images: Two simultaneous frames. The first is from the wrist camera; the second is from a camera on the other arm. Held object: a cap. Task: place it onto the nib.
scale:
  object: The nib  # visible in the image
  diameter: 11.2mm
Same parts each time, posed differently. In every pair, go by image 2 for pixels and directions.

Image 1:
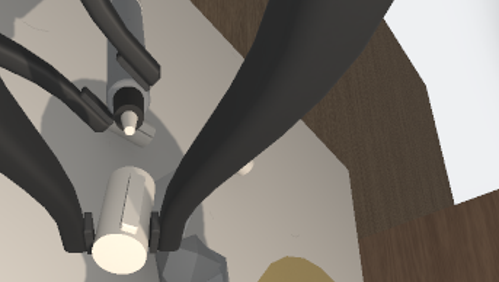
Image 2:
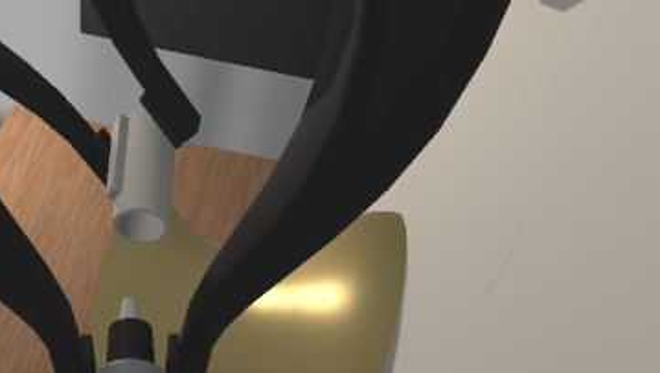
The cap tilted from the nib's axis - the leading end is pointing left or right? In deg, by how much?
Left, 5°
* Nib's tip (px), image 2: (129, 301)
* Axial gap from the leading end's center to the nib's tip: 24 mm

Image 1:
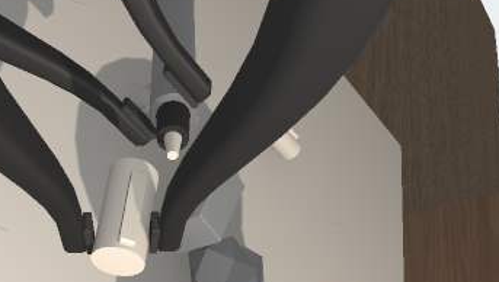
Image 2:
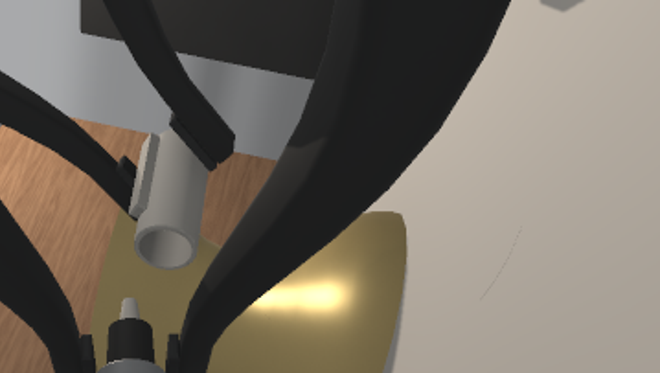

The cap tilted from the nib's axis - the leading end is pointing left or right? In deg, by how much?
Left, 9°
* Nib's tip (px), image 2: (129, 301)
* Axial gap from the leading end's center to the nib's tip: 9 mm

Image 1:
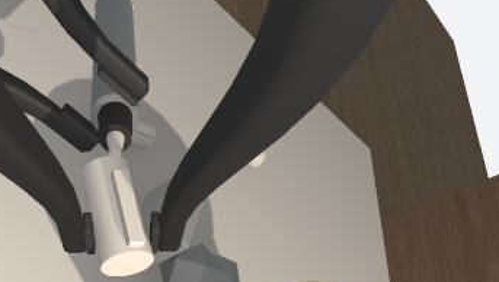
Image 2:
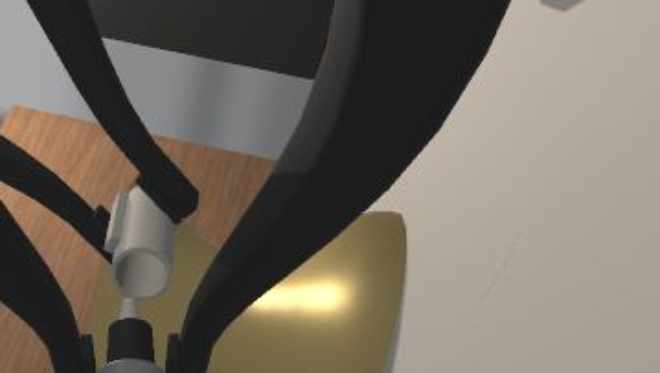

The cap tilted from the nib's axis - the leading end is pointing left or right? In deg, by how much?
Left, 5°
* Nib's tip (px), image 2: (129, 301)
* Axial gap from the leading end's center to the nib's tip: 6 mm

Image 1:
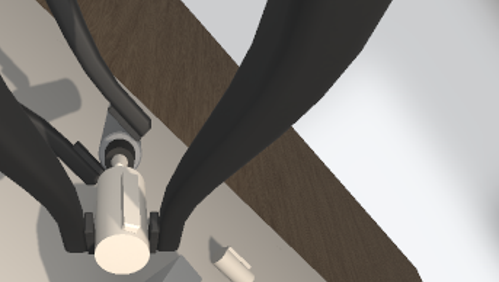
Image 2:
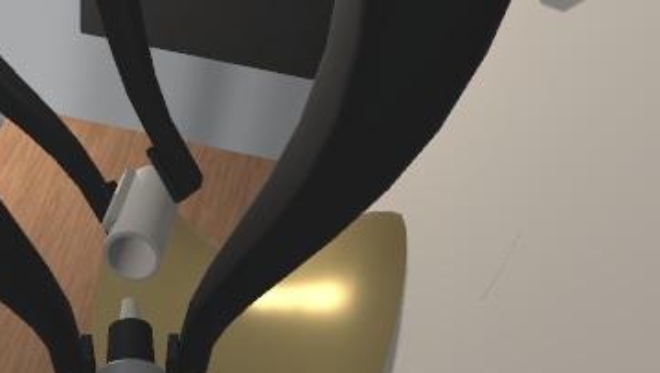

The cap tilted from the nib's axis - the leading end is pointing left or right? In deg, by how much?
Left, 13°
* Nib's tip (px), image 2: (129, 301)
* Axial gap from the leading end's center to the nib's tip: 14 mm
